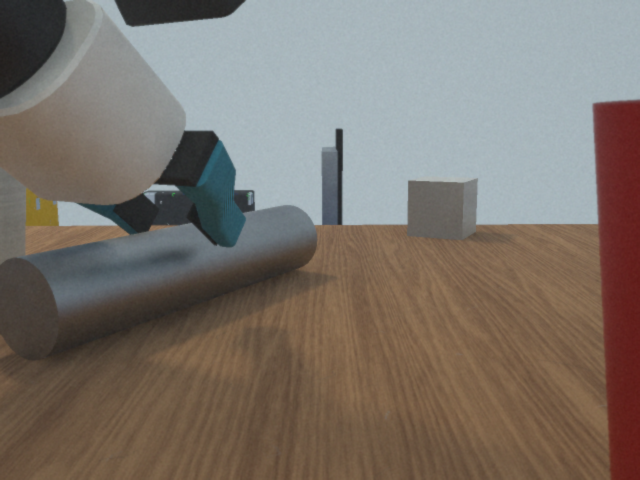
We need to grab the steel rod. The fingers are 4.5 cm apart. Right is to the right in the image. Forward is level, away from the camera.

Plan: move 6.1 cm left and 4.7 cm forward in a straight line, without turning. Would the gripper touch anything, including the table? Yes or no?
Yes
